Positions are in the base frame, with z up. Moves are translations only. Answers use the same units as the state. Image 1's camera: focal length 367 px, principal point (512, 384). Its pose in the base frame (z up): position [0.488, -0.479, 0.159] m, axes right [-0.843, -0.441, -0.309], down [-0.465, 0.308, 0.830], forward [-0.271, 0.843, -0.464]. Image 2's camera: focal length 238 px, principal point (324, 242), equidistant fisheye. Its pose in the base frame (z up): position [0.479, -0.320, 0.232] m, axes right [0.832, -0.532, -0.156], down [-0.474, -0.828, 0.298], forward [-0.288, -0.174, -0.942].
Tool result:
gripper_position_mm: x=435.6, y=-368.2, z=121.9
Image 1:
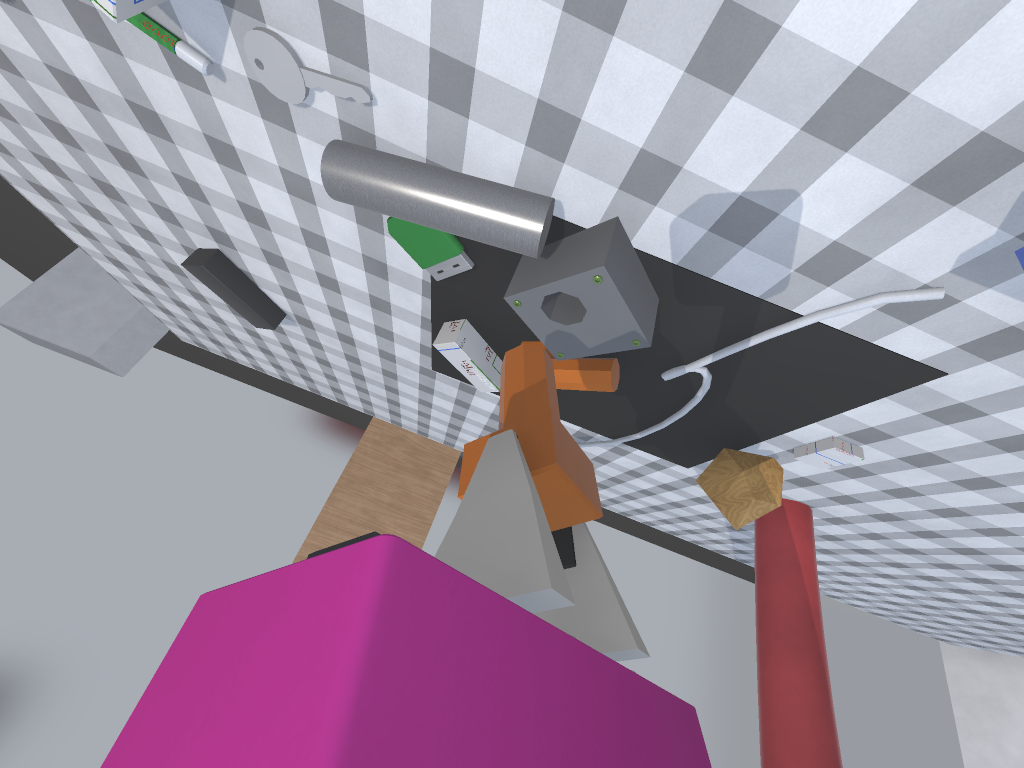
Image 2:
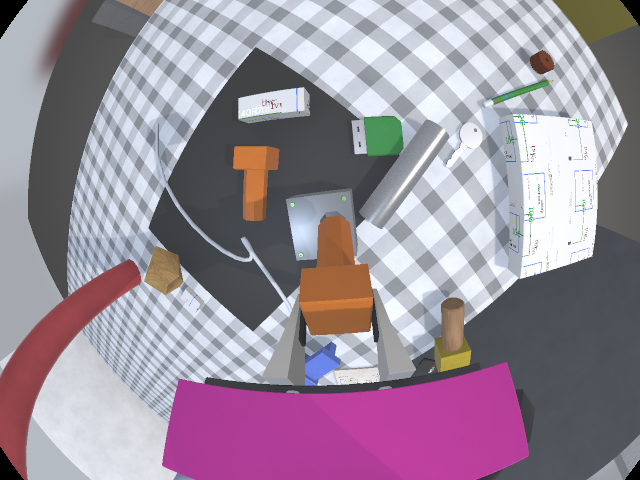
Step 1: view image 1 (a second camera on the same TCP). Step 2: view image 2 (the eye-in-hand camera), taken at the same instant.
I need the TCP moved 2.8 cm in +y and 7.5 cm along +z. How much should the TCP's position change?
x=0.0, y=28.0, z=75.0

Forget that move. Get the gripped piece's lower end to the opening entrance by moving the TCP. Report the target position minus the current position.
x=-7.7, y=-1.8, z=-38.3
